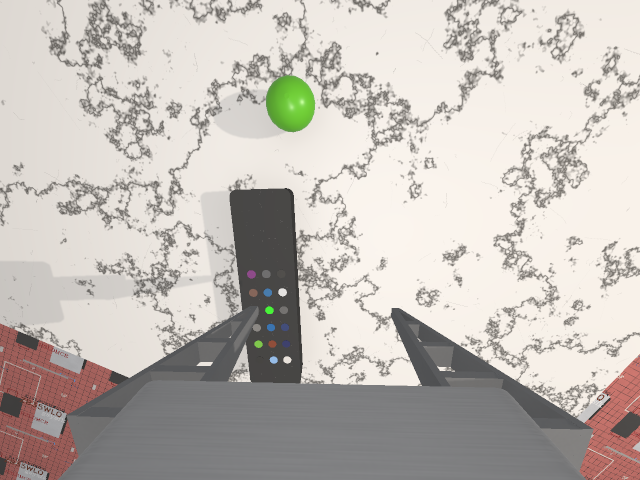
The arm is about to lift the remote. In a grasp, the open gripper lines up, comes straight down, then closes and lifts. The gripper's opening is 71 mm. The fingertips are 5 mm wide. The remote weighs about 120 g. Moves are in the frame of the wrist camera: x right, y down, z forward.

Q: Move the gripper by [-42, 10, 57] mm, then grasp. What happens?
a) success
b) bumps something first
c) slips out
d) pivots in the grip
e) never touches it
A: e

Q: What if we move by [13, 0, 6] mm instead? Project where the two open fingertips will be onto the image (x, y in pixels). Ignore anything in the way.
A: [283, 307] and [411, 309]

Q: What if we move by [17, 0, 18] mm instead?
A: [293, 301] and [410, 303]

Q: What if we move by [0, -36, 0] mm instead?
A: [258, 242] and [391, 244]
